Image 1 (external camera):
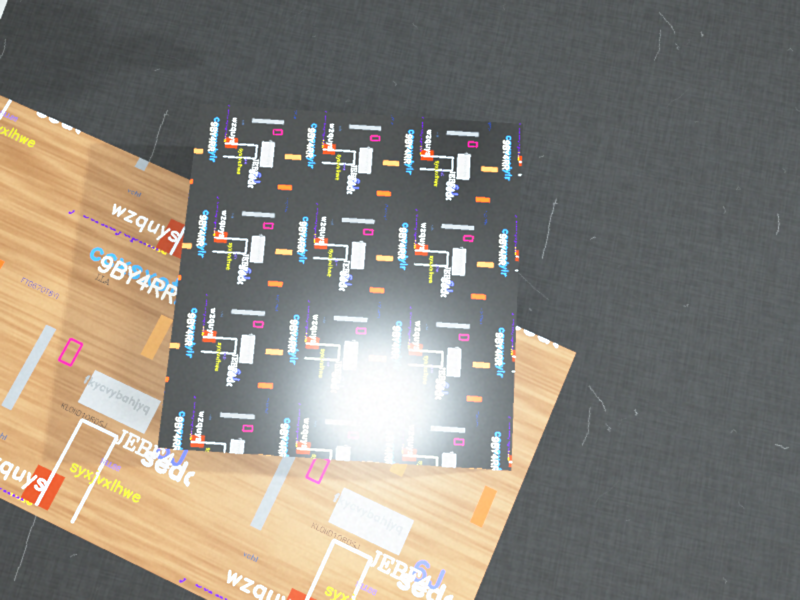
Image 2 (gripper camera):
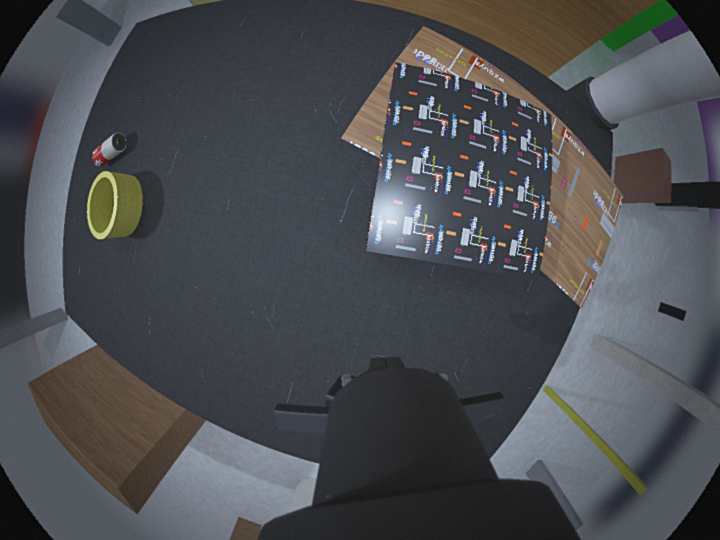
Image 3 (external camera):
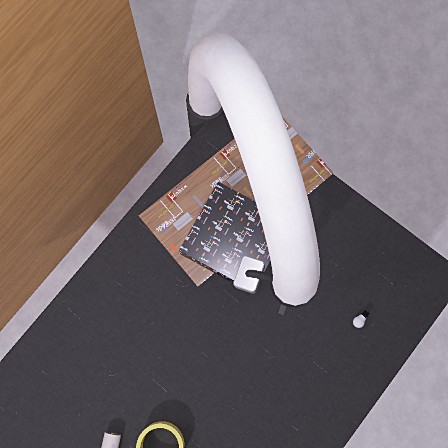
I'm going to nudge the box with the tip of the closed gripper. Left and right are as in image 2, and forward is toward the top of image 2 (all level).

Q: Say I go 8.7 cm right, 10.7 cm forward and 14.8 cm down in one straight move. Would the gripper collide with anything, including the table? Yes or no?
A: Yes
